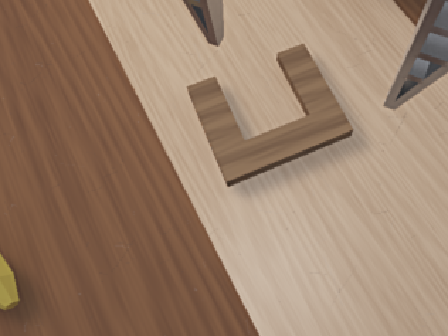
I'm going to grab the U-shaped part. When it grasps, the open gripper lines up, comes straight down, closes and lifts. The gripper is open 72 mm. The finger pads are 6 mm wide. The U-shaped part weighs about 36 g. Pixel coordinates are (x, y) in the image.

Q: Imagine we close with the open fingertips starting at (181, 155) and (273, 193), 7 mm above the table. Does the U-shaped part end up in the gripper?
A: No.
